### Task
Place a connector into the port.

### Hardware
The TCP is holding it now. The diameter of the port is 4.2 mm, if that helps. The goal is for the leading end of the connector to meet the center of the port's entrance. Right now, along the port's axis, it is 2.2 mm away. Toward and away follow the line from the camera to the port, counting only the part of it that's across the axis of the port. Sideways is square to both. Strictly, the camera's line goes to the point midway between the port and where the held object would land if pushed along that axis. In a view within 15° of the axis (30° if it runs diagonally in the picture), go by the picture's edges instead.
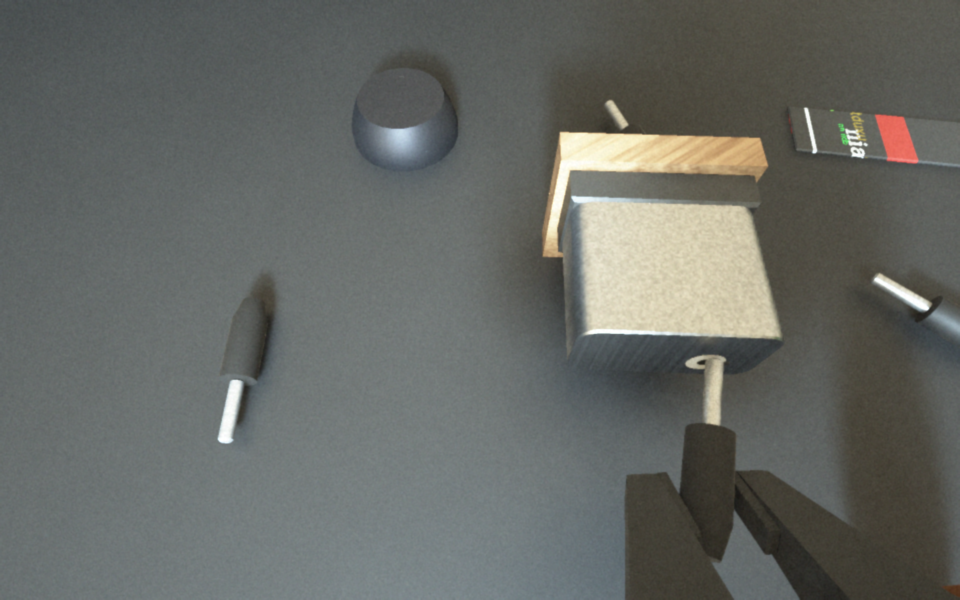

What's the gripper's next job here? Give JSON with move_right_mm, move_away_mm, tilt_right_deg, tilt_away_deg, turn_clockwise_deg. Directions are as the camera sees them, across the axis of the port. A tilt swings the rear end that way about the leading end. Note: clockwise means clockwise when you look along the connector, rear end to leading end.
{"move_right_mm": -2.1, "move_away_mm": 6.7, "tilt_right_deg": 12, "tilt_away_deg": 7, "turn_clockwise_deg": 0}
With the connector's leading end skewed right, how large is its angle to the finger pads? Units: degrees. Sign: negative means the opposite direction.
+17
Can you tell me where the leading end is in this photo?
(714, 360)
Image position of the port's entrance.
(705, 362)
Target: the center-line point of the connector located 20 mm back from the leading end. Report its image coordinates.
(709, 440)
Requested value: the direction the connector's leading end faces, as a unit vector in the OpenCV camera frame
[0.27, -0.84, 0.47]
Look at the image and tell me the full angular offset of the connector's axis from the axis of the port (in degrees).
14
